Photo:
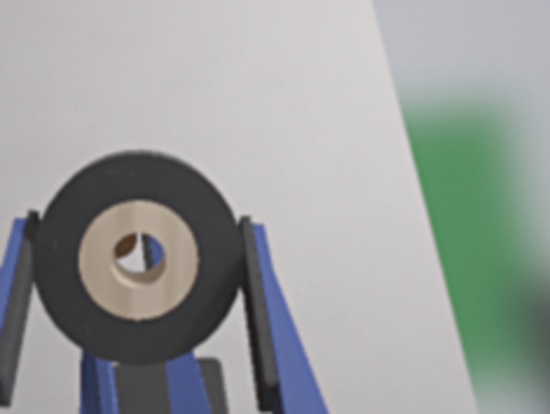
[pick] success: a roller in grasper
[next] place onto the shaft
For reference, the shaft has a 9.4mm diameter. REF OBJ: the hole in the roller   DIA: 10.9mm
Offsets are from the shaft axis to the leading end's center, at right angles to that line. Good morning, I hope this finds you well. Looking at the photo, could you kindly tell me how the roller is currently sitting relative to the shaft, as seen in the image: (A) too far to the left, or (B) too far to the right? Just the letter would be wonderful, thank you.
B
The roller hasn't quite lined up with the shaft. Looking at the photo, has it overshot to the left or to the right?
It has overshot to the right.
